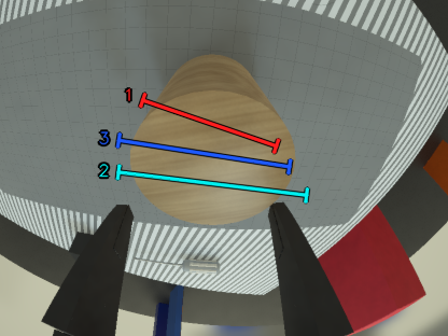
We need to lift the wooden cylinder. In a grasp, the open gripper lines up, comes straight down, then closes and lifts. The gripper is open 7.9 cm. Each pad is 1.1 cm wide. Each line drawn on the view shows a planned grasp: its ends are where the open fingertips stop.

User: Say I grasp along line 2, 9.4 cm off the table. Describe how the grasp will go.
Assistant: The fingers miss it, and close on air.
